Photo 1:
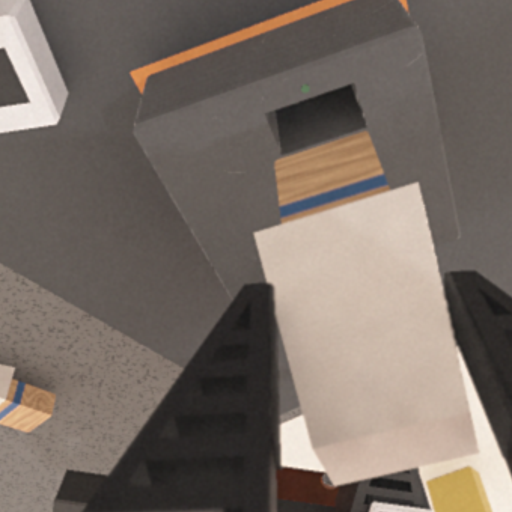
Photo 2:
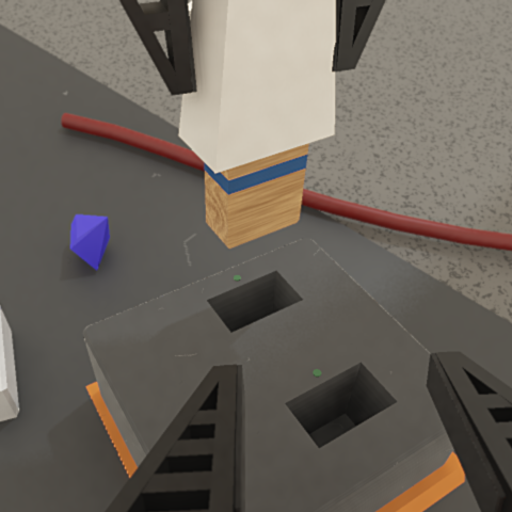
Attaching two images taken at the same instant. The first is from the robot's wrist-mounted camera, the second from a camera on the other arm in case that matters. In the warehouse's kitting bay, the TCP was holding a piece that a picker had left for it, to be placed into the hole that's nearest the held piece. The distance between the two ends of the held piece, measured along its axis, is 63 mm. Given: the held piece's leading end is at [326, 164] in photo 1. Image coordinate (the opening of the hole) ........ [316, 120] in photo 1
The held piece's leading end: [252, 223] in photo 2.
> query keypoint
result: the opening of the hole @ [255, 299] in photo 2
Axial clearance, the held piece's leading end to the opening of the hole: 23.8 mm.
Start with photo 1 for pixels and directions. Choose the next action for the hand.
Shift the piece 3.3 mm to the far side. Then guide it straight in.

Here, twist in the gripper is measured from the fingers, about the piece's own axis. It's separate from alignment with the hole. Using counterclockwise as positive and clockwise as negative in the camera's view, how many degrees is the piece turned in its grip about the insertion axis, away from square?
+16°

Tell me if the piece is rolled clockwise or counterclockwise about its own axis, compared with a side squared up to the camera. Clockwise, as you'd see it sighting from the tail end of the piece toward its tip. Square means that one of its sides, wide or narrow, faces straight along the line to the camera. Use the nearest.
Counterclockwise

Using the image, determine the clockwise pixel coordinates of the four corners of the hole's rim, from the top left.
[264, 113], [354, 82], [367, 127], [281, 155]

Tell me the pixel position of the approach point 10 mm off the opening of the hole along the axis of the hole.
[321, 141]

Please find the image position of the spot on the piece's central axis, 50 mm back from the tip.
[376, 363]

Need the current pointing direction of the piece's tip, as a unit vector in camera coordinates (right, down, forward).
[-0.05, -0.61, 0.79]

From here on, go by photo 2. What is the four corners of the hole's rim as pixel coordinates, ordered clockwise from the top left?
[206, 300], [276, 270], [303, 299], [231, 332]

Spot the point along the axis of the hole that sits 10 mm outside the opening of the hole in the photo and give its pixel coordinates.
[256, 273]

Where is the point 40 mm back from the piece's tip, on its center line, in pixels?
[261, 58]

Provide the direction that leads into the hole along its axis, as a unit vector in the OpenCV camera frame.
[-0.03, 0.69, 0.72]

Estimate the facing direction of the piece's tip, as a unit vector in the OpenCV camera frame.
[-0.03, 0.69, 0.72]

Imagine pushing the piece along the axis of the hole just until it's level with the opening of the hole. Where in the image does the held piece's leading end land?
[249, 291]

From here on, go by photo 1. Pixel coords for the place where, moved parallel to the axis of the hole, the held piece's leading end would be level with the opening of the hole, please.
[313, 109]
